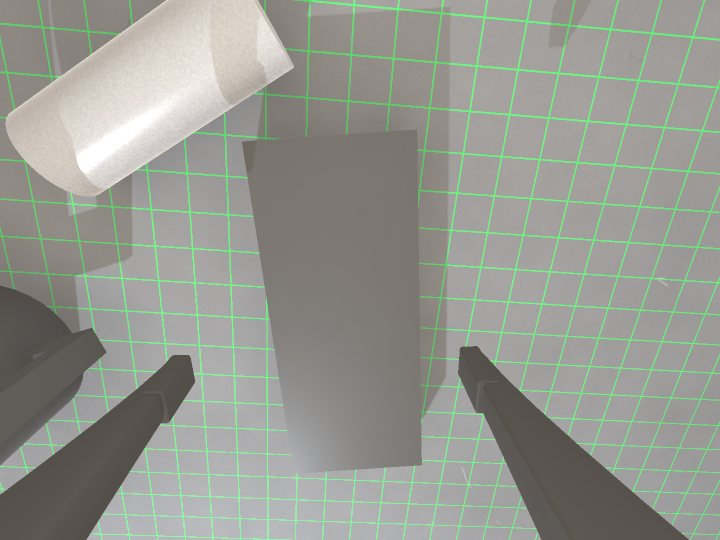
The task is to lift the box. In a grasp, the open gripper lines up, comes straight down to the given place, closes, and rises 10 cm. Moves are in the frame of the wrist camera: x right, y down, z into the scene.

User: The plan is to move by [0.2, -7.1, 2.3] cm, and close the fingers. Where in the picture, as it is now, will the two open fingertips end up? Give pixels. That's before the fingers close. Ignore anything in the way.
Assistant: [223, 168] and [447, 163]

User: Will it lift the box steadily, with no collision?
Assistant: Yes.

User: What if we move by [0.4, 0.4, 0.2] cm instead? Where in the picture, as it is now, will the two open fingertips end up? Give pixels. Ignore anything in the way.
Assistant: [210, 379] and [470, 371]

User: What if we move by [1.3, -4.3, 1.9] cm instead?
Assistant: [249, 239] and [479, 234]

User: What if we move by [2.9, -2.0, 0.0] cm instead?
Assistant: [282, 306] and [546, 299]

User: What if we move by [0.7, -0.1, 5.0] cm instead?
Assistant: [257, 338] and [446, 332]

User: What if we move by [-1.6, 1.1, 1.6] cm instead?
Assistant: [169, 388] and [403, 381]

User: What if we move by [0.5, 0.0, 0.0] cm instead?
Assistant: [209, 368] and [474, 360]

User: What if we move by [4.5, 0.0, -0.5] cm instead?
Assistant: [330, 372] and [605, 364]
